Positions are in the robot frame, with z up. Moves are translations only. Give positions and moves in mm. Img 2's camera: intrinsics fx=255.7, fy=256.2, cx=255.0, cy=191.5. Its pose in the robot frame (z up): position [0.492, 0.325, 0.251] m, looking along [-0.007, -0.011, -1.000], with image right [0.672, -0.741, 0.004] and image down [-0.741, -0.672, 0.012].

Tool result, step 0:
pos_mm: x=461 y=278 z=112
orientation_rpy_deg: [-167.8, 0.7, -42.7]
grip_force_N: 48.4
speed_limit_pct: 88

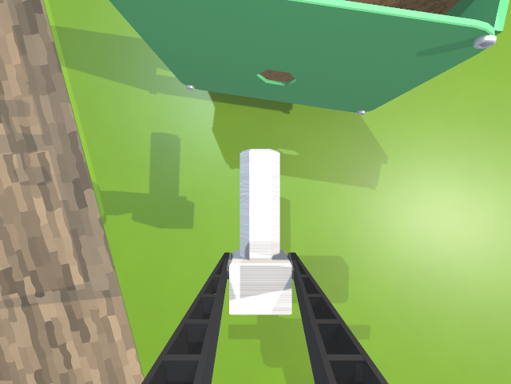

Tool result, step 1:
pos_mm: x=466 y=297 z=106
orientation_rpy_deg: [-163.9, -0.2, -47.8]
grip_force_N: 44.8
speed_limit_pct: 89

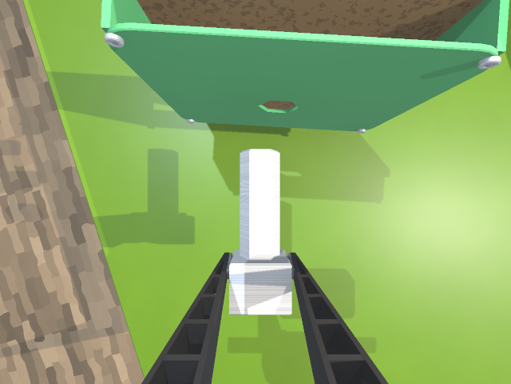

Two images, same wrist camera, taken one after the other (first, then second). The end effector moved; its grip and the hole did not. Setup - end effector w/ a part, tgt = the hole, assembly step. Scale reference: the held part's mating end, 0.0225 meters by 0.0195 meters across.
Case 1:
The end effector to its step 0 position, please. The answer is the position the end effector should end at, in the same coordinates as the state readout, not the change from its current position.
x=461 y=278 z=112
